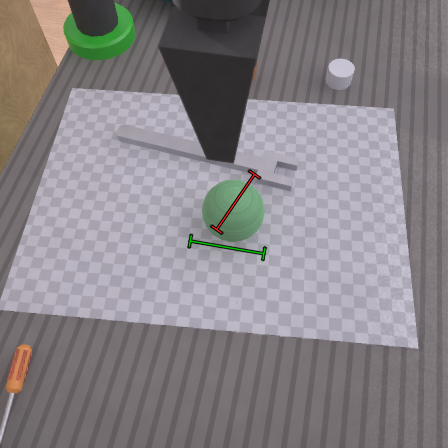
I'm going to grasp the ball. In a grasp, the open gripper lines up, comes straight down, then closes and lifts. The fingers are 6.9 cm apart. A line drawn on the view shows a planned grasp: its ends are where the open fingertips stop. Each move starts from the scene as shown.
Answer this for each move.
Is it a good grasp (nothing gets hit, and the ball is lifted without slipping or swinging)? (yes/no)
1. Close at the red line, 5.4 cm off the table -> no
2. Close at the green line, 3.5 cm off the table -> no
